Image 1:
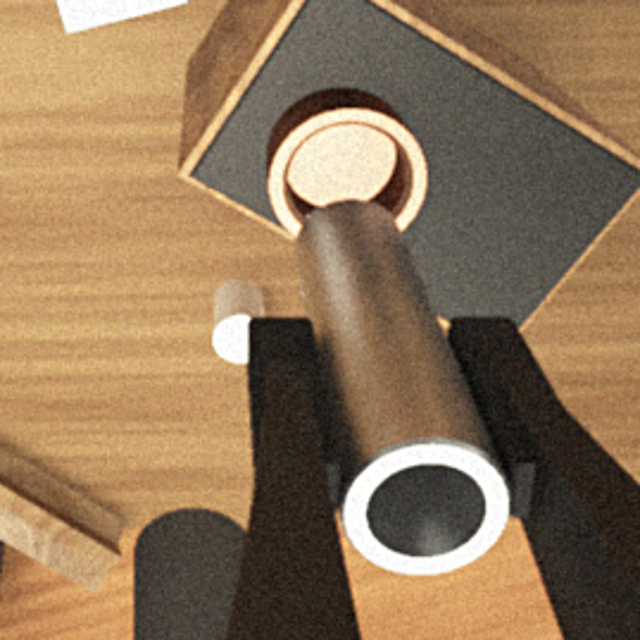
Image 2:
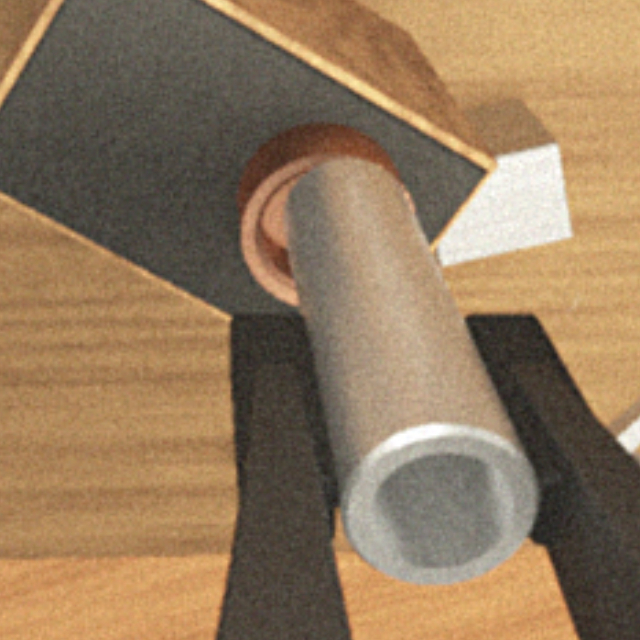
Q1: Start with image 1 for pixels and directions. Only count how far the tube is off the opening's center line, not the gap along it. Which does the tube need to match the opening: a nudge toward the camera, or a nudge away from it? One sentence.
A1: It needs a nudge toward the camera.

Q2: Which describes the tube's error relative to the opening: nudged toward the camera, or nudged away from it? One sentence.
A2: It's nudged away from the camera.

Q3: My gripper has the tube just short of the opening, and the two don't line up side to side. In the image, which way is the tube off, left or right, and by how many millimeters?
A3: Left, 3.5 mm
